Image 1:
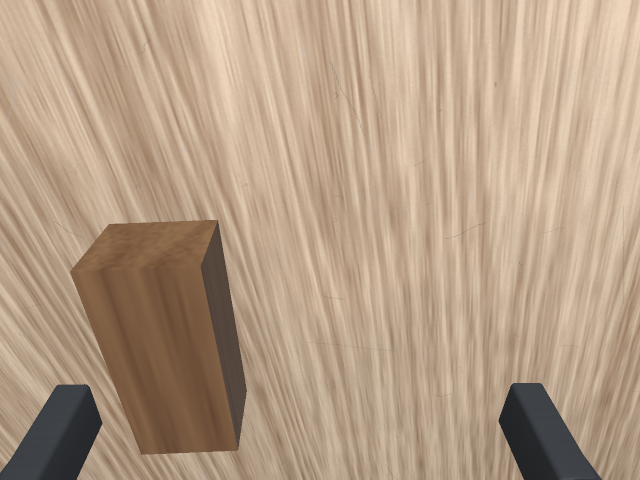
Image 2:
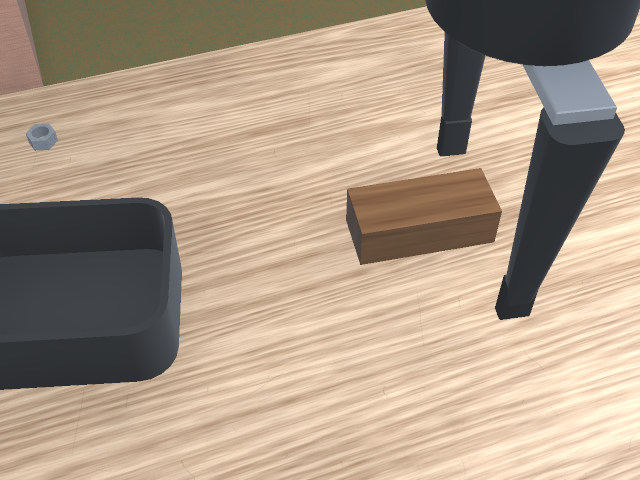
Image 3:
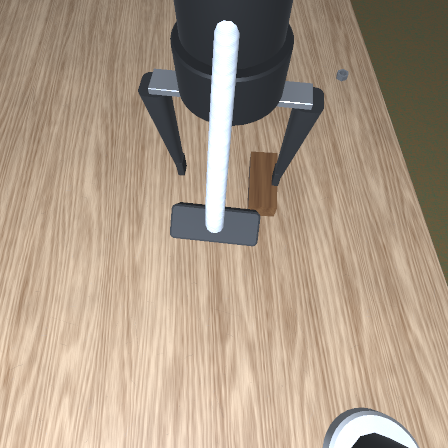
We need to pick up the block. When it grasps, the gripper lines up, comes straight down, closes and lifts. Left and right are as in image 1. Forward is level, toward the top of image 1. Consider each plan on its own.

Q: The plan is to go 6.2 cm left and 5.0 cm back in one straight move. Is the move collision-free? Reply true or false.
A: true

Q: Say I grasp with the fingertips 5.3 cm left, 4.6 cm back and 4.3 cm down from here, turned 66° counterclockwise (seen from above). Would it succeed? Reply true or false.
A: false

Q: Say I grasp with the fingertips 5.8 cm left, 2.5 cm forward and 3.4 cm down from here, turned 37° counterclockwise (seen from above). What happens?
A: It slips out as the fingers close.

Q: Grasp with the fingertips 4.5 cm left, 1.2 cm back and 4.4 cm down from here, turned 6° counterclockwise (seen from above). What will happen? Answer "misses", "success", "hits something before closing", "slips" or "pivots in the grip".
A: success

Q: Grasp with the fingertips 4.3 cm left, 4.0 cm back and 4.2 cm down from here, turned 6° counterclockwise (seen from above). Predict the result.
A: It's held firmly, and lifts cleanly.

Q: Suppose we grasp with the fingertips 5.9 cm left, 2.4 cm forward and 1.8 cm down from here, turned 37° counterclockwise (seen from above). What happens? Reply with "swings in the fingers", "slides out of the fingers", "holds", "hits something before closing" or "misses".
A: misses
